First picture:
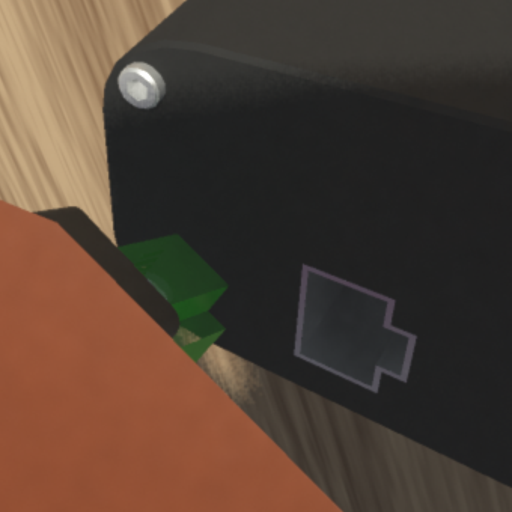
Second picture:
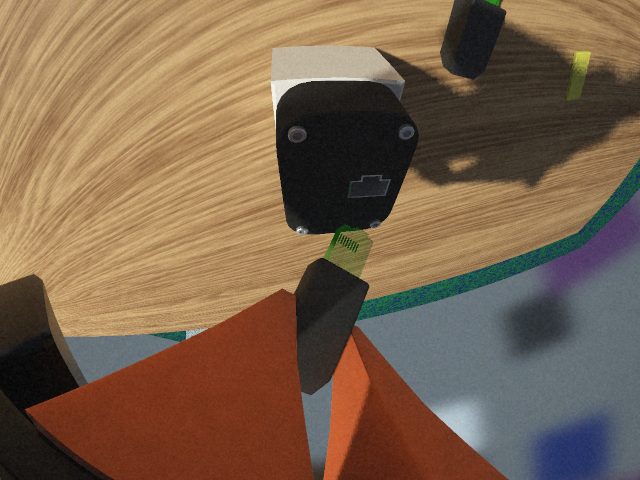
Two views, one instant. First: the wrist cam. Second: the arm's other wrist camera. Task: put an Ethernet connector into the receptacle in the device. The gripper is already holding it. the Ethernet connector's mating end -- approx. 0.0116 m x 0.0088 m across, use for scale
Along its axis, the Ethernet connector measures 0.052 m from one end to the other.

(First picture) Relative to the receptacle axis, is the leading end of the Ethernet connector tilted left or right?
Right
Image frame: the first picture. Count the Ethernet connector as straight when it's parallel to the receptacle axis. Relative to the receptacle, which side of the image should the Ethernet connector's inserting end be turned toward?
Left
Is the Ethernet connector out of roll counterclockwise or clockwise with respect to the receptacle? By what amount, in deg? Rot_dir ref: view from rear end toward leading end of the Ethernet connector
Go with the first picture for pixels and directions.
Clockwise, 21°
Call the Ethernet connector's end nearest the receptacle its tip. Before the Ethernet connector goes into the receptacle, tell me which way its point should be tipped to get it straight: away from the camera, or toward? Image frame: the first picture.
Toward
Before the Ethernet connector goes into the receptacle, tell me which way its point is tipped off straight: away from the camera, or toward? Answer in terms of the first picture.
Away
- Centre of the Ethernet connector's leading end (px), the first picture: (168, 302)
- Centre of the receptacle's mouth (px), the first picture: (340, 329)
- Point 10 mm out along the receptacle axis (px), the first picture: (293, 404)
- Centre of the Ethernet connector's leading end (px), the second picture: (355, 235)
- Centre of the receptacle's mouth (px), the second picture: (368, 188)
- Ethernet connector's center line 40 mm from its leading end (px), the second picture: (305, 348)
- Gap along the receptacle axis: 9.1 mm
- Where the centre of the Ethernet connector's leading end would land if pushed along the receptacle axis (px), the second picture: (350, 213)
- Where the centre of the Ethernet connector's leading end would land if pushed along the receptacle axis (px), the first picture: (216, 243)
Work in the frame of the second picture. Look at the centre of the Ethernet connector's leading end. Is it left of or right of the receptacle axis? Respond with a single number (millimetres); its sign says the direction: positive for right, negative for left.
-8.3
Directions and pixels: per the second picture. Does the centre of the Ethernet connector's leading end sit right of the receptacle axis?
No
